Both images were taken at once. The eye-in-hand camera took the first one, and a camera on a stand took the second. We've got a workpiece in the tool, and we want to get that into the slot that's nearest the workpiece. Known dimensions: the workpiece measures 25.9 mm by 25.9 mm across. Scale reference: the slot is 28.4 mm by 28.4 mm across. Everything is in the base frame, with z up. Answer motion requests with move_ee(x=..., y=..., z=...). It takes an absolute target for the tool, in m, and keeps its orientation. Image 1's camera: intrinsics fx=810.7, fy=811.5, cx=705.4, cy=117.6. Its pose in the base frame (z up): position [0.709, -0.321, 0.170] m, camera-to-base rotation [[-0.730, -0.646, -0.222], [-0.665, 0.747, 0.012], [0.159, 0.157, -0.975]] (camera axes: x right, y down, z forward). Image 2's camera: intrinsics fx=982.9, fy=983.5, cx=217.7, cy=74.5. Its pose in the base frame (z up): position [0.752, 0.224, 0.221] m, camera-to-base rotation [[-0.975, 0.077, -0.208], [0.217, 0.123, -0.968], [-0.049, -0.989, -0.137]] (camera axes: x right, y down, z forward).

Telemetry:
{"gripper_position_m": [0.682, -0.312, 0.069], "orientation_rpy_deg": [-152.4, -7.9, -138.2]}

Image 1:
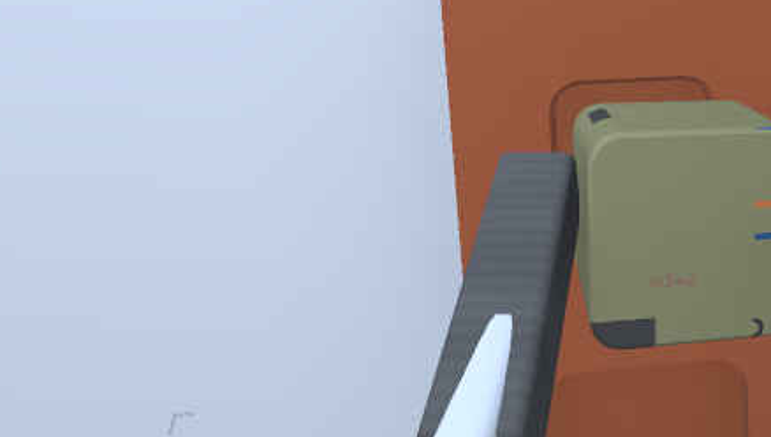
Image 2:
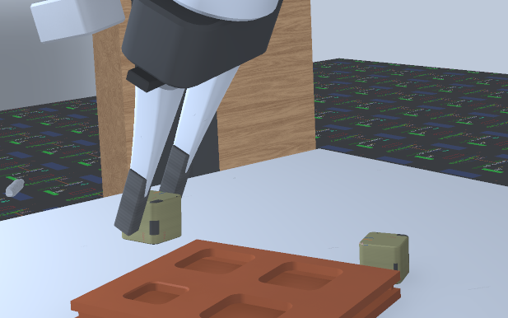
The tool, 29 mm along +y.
move_ee(x=0.682, y=-0.283, z=0.069)
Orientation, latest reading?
[-152.4, -7.9, -138.2]
